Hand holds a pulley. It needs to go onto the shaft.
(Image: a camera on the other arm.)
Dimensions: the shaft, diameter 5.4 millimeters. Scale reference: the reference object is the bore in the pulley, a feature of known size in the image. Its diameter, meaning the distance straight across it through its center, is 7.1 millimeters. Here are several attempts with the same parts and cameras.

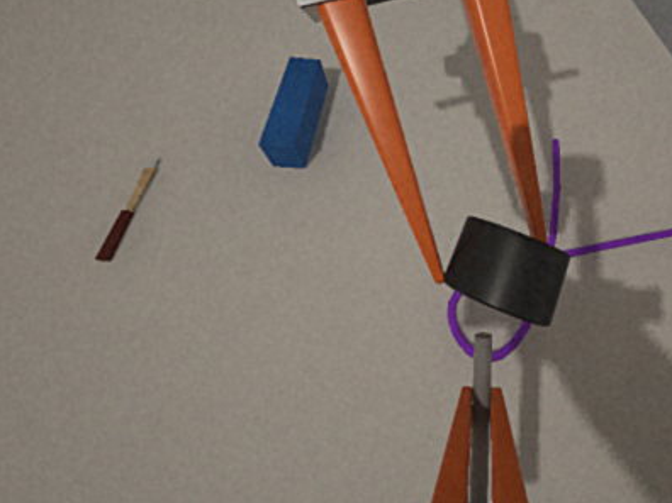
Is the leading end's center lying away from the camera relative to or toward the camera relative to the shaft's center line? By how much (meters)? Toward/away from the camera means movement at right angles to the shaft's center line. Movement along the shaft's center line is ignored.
0.0022 m toward
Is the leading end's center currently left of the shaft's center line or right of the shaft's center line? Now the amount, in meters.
0.0031 m right
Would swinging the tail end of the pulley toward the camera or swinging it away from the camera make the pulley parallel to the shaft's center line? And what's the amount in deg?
11° toward
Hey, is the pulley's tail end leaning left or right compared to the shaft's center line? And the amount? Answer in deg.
19° right
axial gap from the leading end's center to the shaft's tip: 0.0099 m

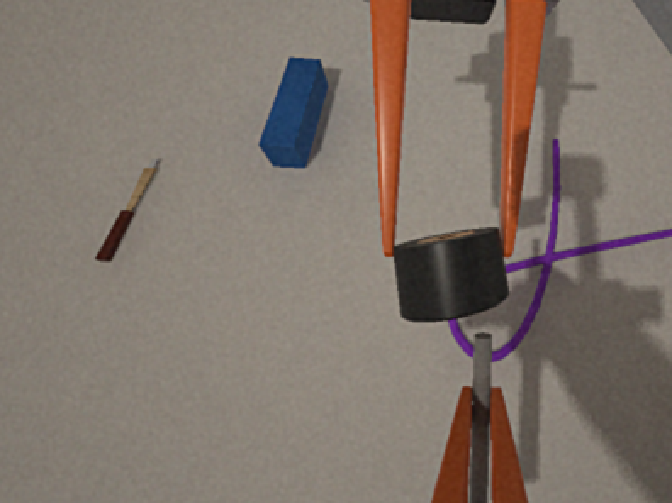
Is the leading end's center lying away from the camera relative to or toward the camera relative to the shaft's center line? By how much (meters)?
0.0043 m away
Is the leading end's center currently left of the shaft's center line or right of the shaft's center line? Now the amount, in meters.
0.0087 m left
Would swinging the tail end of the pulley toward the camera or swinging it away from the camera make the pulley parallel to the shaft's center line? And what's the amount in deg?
3° toward
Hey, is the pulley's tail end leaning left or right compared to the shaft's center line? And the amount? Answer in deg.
11° left
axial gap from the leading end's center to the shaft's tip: 0.0074 m

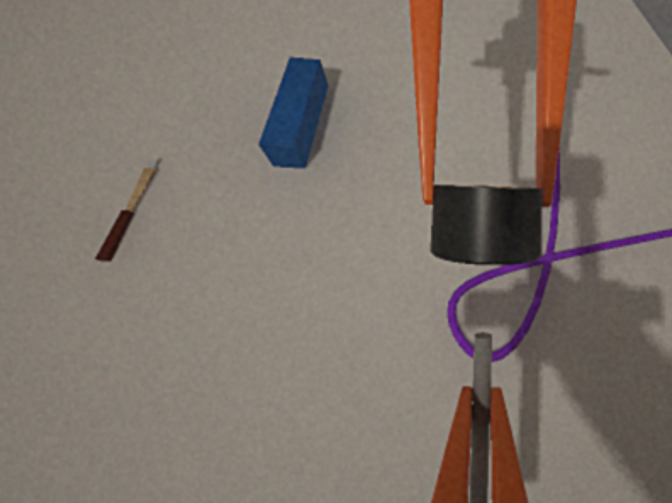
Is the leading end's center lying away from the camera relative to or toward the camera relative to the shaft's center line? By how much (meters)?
0.0000 m
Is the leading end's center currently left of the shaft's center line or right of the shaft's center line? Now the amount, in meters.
0.0000 m
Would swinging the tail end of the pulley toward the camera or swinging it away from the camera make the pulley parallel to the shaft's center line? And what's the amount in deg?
0°
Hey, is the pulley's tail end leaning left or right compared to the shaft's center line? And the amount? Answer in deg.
0°
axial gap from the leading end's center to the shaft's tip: 0.0235 m

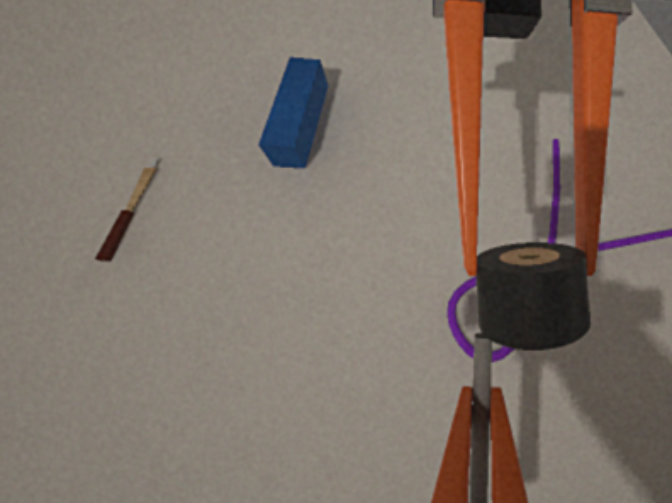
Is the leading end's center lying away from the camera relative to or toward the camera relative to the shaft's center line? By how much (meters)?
0.0046 m away
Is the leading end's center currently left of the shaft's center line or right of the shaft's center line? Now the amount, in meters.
0.0154 m right
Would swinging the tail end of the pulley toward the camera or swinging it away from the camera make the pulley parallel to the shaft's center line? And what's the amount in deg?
5° away
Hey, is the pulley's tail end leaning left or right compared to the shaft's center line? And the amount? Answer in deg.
5° left
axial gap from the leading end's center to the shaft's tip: 0.0027 m

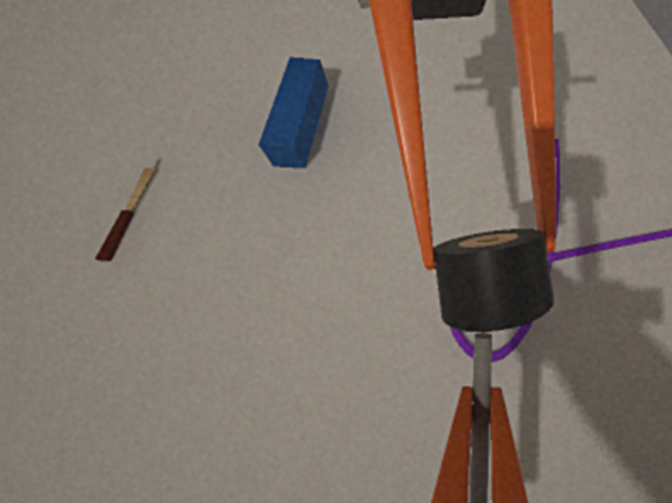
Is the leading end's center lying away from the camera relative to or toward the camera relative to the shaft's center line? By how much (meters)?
0.0001 m toward
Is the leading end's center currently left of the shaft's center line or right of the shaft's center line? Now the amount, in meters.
0.0043 m right
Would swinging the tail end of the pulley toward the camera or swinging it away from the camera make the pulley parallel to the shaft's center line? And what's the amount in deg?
2° away
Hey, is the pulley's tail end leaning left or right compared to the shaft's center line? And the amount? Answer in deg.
10° left
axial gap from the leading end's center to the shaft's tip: 0.0076 m

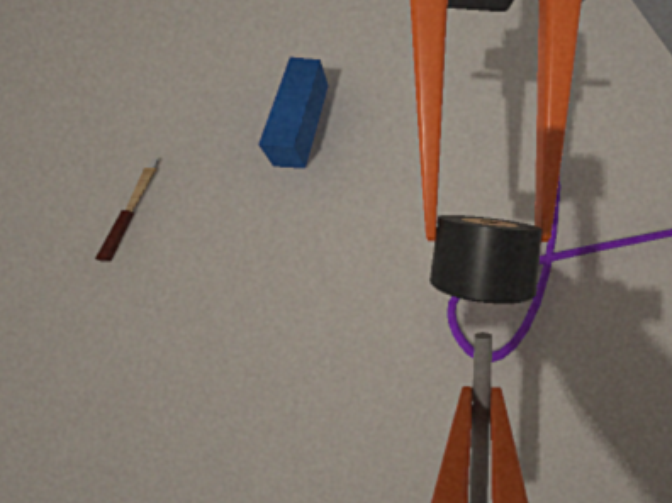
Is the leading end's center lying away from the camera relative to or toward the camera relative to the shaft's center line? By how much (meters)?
0.0066 m away
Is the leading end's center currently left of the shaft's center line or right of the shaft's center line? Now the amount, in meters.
0.0007 m left
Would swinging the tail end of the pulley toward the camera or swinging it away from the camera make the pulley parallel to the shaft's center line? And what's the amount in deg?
1° toward
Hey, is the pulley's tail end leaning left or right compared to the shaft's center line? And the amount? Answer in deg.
5° right
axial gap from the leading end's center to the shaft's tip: 0.0120 m

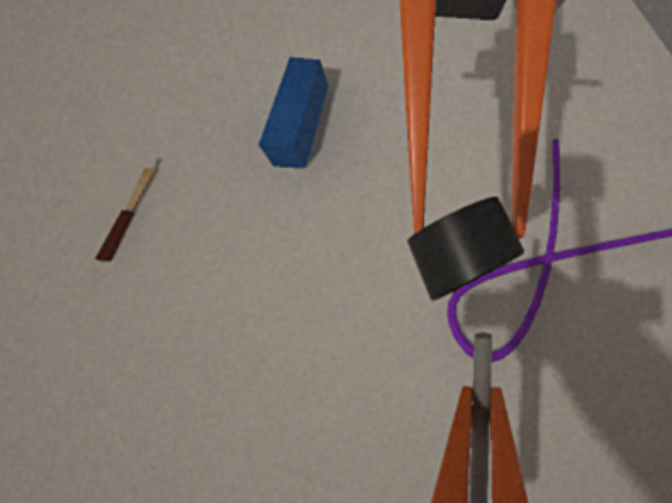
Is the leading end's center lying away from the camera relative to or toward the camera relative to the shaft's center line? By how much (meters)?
0.0098 m away
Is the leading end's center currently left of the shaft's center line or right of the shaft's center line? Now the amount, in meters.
0.0017 m left
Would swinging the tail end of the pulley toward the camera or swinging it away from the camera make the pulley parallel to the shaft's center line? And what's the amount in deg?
11° toward
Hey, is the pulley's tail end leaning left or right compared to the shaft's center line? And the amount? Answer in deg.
28° left
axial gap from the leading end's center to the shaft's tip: 0.0145 m

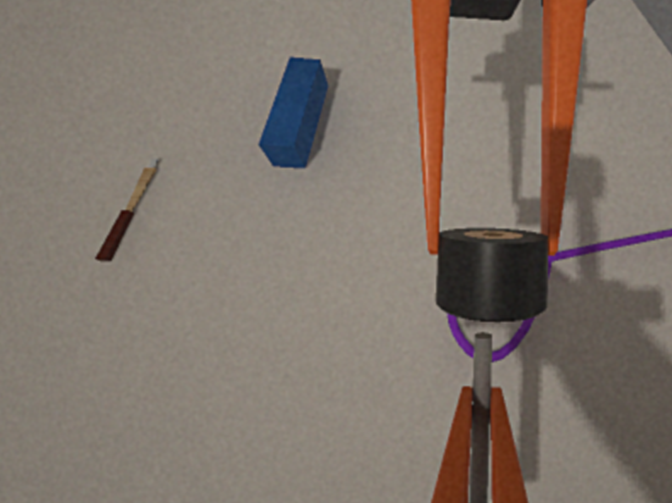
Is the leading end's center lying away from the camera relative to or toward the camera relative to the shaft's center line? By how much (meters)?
0.0016 m away
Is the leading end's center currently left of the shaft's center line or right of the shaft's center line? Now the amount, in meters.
0.0021 m right
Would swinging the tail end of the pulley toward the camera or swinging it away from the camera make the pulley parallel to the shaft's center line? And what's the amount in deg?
0°
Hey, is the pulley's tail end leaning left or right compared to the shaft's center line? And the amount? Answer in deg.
0°
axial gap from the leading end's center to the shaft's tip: 0.0087 m
